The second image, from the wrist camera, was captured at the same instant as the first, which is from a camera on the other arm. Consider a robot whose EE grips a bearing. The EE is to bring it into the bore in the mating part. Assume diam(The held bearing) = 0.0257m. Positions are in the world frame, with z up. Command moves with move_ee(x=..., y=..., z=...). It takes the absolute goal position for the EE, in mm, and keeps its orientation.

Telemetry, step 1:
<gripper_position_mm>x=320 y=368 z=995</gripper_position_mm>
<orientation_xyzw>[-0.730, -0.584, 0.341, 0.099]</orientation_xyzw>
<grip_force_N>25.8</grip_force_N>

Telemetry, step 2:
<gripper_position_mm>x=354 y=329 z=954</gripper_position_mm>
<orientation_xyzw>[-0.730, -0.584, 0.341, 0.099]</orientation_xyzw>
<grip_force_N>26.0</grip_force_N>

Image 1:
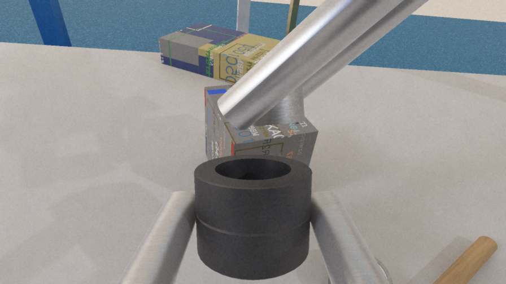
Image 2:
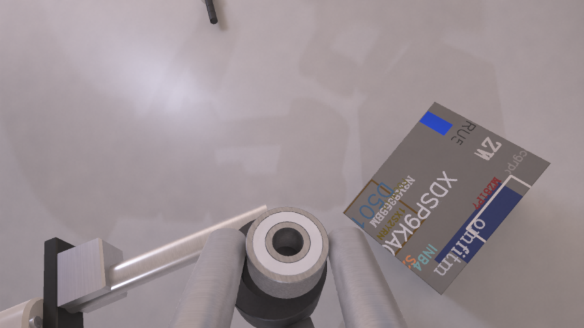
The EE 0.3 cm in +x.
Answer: move_ee(x=357, y=329, z=954)
